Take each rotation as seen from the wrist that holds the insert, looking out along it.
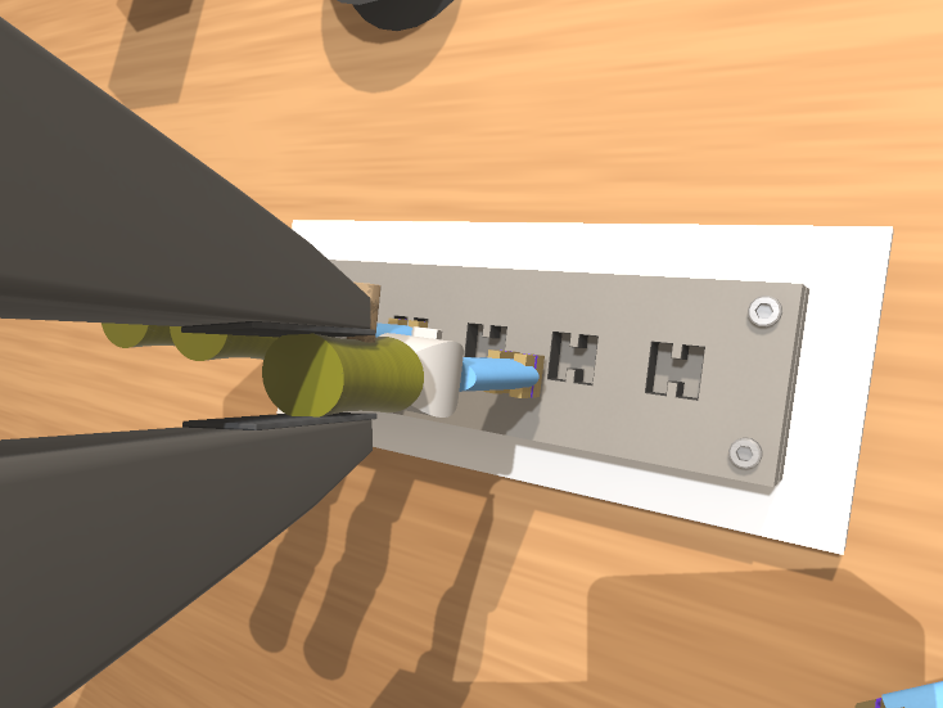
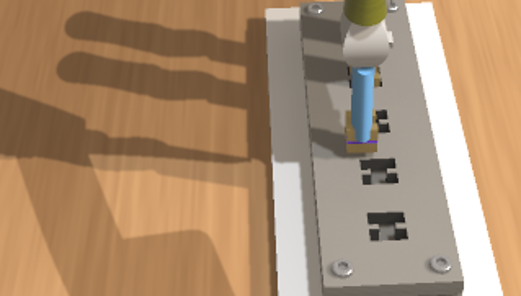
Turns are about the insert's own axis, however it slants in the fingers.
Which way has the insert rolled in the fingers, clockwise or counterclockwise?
Clockwise
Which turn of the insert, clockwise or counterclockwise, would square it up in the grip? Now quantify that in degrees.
Counterclockwise, 9°
